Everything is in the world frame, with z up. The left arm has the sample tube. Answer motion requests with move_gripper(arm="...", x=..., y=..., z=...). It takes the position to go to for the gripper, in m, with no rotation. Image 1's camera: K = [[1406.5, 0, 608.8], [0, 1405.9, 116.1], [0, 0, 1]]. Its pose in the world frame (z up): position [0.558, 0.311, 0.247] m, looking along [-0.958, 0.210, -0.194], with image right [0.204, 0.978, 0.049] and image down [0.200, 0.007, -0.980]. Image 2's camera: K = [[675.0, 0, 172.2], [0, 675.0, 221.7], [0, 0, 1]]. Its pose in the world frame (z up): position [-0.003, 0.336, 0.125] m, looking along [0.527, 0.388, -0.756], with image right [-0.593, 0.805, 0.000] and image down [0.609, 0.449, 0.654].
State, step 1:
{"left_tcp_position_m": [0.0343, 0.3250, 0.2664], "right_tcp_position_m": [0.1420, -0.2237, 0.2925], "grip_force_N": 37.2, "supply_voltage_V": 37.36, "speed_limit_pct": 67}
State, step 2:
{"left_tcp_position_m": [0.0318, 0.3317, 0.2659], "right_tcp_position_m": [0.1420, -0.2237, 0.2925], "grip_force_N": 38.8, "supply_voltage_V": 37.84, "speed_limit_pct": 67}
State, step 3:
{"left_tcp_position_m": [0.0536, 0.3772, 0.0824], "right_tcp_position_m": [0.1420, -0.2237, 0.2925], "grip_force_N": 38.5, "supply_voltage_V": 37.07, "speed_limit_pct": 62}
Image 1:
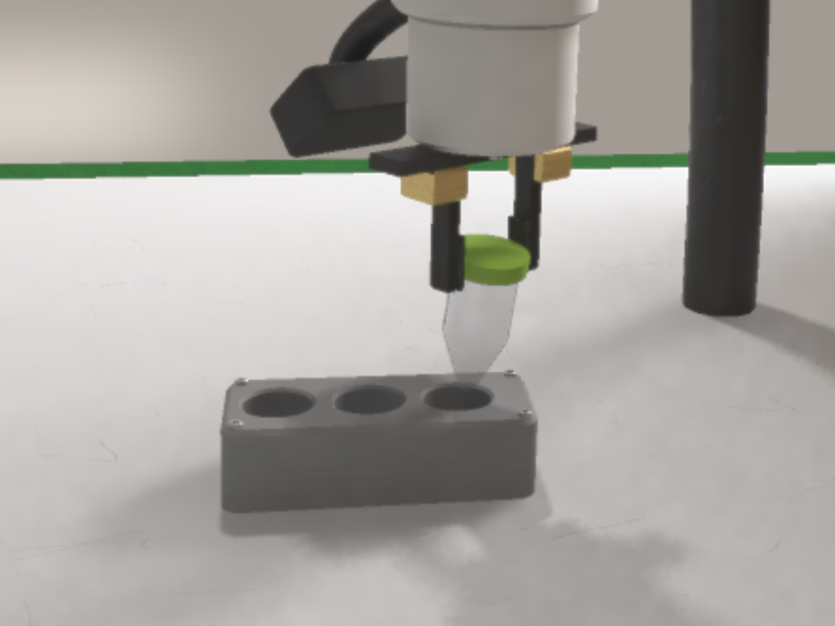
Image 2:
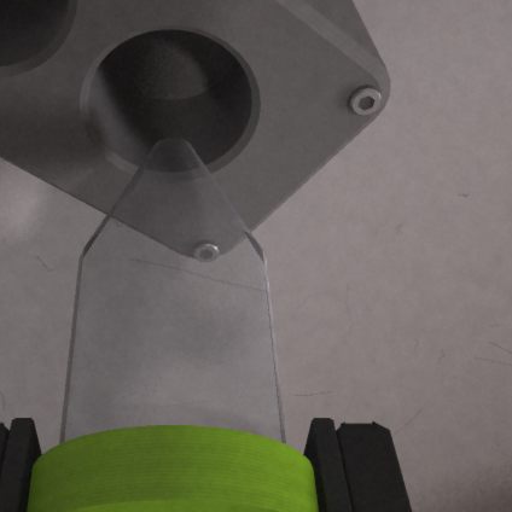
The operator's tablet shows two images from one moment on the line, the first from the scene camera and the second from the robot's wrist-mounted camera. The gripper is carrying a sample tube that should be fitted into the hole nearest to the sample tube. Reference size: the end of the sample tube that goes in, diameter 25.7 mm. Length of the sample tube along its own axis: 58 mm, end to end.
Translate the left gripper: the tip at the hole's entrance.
move_gripper(arm="left", x=0.0503, y=0.3742, z=0.0773)

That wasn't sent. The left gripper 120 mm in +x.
move_gripper(arm="left", x=0.1736, y=0.3772, z=0.0824)

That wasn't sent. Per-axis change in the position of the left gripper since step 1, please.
[0.0193, 0.0522, -0.1840]

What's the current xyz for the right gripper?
[0.1420, -0.2237, 0.2925]

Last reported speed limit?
62%
